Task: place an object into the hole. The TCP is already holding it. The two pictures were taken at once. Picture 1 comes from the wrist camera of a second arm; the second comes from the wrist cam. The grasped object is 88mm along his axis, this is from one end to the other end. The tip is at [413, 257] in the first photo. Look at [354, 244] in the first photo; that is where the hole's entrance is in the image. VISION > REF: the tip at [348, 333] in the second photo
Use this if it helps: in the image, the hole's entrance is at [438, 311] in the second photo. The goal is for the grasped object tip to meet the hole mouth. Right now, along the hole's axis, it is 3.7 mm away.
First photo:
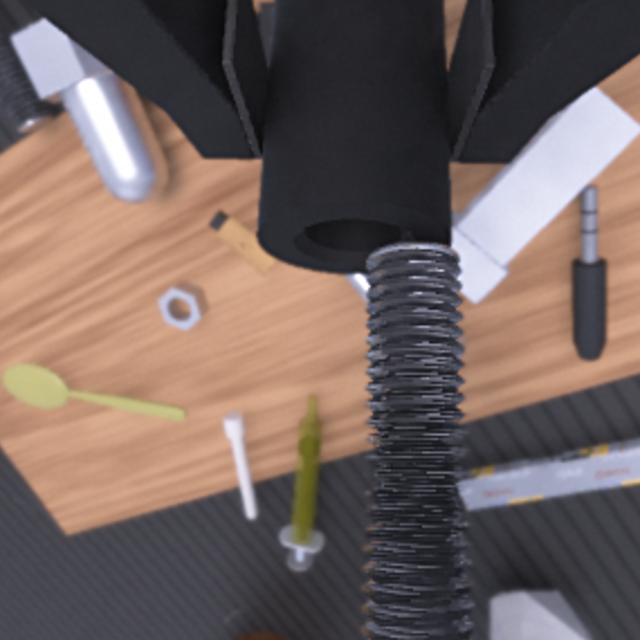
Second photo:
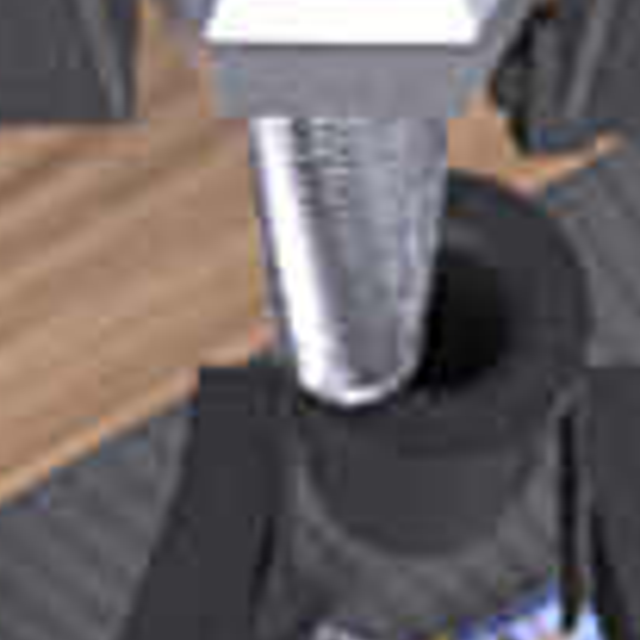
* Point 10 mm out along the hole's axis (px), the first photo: [352, 298]
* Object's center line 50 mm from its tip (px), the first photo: [417, 589]
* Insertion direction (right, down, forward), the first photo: [0.03, -0.95, 0.30]
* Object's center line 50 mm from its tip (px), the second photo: [346, 127]
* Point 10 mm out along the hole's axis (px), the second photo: [443, 279]
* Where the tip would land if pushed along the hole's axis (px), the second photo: [348, 344]
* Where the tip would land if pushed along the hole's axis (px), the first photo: [413, 236]

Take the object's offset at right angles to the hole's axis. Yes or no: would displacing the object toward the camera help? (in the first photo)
No

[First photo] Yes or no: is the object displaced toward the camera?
Yes

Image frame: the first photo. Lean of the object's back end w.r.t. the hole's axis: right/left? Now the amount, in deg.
0°

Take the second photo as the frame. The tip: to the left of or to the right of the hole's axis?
Left
